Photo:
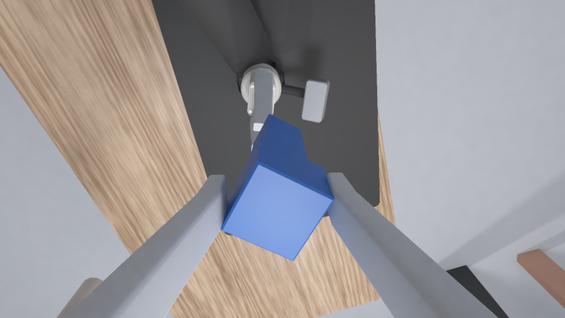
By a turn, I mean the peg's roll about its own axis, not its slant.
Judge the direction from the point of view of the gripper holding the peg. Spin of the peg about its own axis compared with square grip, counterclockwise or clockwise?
Clockwise
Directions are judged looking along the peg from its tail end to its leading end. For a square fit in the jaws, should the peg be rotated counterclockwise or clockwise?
Counterclockwise
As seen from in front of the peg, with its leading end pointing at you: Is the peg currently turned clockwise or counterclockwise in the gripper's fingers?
Counterclockwise
